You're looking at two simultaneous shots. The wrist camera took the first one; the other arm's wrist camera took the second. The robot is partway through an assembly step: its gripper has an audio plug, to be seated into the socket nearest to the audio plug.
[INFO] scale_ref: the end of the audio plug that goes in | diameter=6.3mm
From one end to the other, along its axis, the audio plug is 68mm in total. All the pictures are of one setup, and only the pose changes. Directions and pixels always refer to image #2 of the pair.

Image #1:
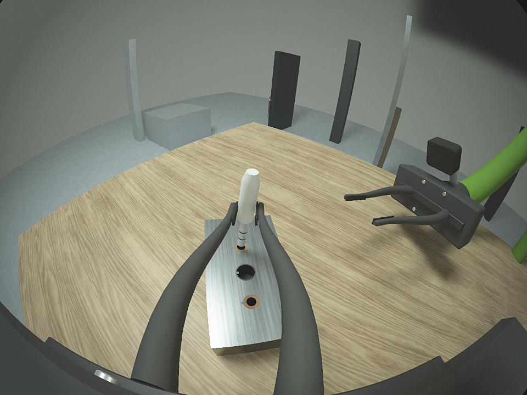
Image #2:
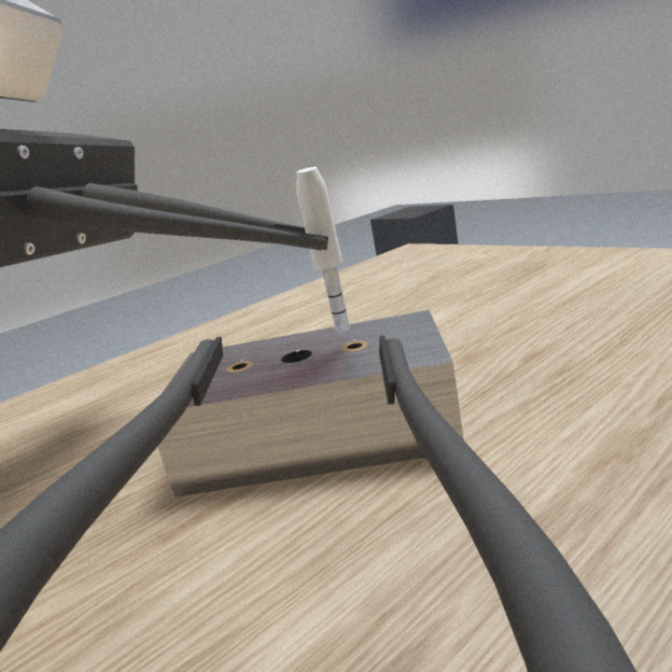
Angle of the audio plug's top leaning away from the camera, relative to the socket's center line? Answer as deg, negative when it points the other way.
-4.7
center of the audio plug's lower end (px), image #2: (343, 330)
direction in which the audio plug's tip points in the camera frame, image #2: [0.21, 0.89, 0.40]

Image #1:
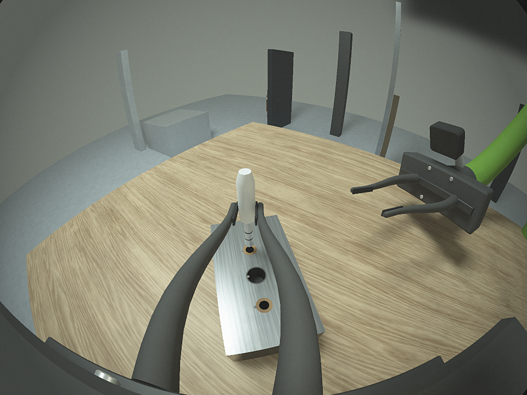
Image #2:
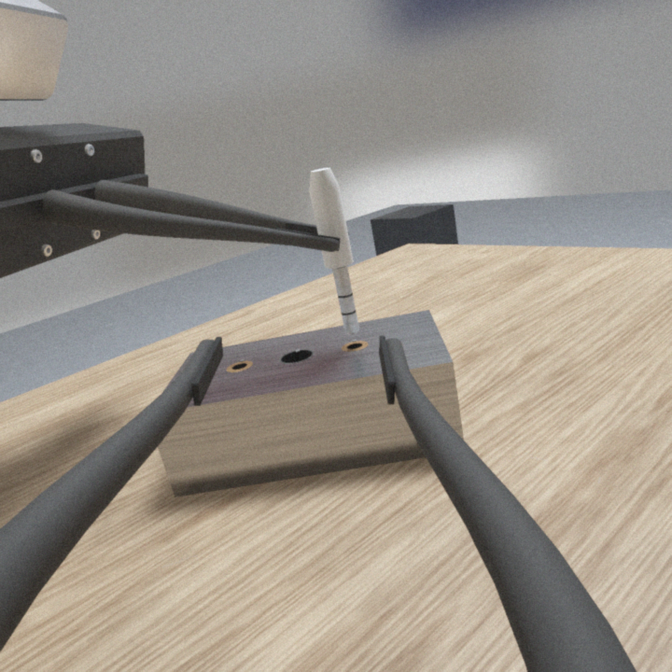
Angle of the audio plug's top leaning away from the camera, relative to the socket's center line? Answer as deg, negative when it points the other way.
0.0
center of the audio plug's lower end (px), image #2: (352, 332)
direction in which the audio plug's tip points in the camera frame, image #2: [0.19, 0.92, 0.33]

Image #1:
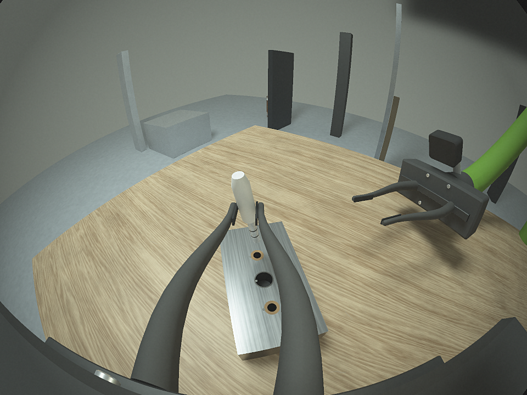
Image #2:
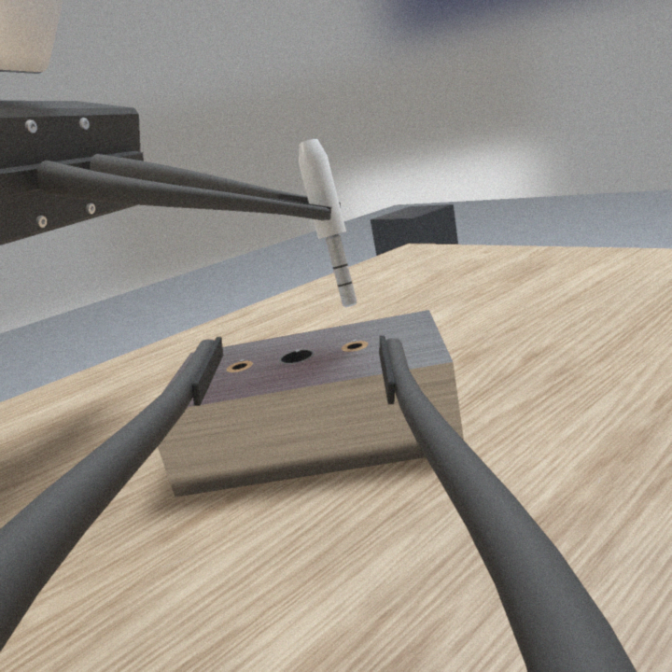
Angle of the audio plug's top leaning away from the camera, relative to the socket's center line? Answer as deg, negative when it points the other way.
9.7
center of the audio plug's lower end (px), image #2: (350, 305)
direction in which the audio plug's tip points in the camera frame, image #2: [0.25, 0.95, 0.16]
